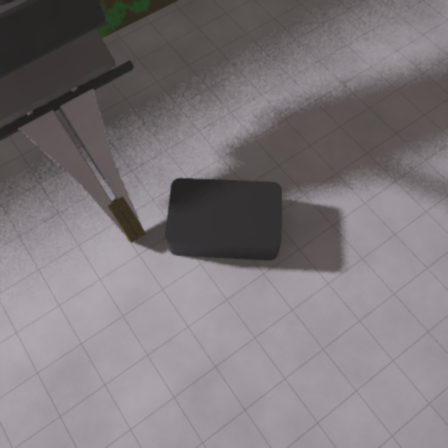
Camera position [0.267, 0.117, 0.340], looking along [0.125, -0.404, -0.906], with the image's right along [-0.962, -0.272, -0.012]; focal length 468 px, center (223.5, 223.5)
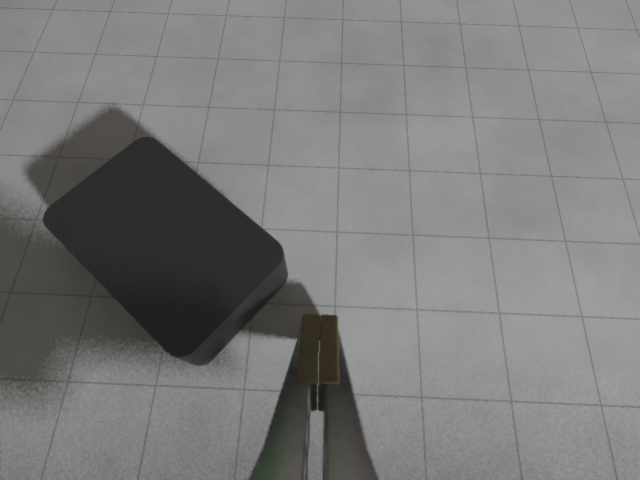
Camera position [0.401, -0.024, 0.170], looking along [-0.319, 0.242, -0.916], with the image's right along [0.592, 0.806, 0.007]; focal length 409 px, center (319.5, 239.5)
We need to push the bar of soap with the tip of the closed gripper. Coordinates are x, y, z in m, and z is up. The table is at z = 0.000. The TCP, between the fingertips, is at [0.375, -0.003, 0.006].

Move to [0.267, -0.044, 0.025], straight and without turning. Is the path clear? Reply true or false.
false

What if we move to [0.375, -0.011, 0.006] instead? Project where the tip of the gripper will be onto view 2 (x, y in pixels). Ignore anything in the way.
[303, 339]

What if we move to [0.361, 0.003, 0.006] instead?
[312, 291]
